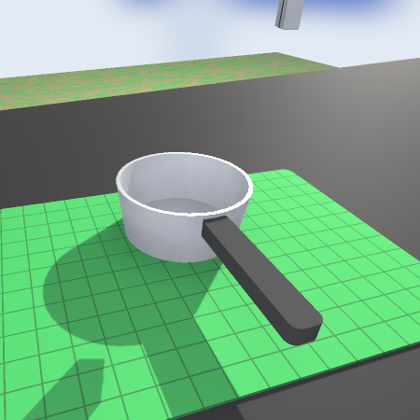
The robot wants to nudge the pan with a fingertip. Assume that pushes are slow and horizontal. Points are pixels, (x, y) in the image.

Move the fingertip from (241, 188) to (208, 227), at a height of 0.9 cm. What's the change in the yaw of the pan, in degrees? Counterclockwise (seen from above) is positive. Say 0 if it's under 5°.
-36
